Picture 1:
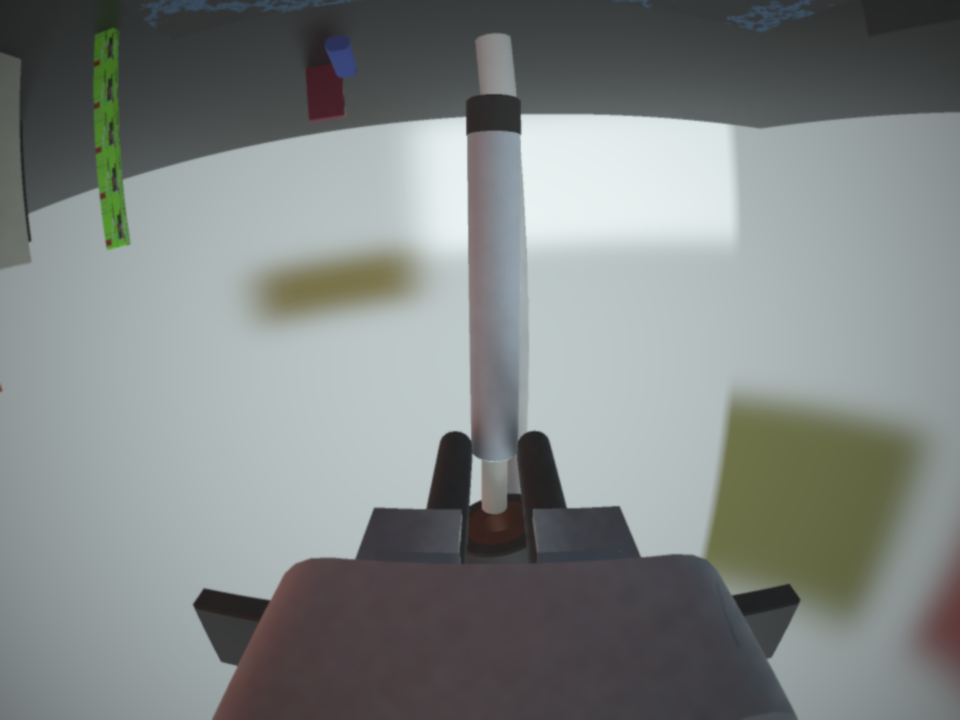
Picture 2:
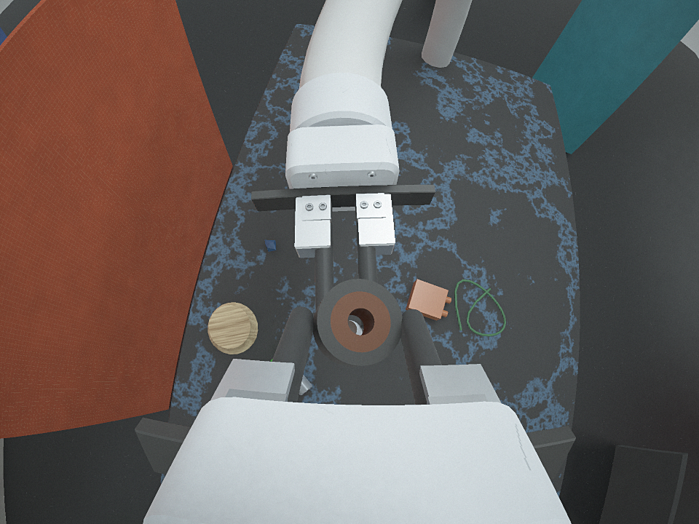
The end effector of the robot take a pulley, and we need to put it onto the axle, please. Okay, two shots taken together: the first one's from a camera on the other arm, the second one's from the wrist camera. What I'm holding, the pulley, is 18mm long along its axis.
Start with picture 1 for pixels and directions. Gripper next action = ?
Tilt the pulley's tail end 12° left, pivoting on its leading end. Shift the pulley 1.8 mm left. Then guide it straight on.
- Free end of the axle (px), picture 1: [494, 506]
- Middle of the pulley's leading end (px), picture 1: [499, 521]
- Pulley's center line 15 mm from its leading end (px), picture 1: [507, 552]
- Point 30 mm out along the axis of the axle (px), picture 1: [493, 569]
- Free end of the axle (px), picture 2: [347, 329]
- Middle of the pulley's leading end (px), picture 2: [351, 327]
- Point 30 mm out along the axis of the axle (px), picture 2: [347, 320]
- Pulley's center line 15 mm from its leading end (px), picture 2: [359, 322]
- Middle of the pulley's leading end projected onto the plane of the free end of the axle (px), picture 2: [351, 328]
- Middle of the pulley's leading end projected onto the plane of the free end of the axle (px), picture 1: [499, 506]
